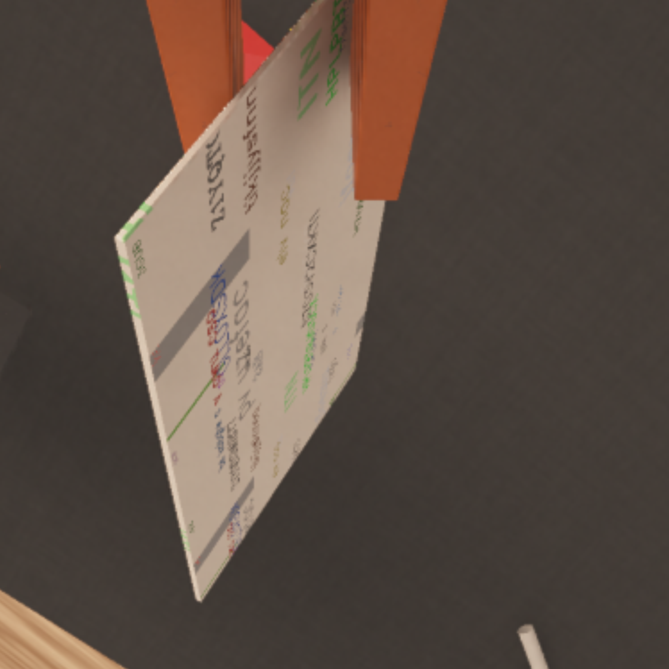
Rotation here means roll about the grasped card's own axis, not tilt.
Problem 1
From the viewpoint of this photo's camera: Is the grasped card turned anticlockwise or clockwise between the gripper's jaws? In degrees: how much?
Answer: 30° clockwise

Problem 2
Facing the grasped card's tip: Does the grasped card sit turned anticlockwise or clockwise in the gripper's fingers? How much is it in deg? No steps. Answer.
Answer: 30° anticlockwise

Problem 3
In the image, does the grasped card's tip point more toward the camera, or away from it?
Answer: away

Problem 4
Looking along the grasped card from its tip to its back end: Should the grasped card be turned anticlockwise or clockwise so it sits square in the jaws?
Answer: clockwise

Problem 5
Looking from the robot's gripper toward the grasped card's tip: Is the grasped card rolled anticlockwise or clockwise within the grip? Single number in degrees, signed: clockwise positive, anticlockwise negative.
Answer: 30
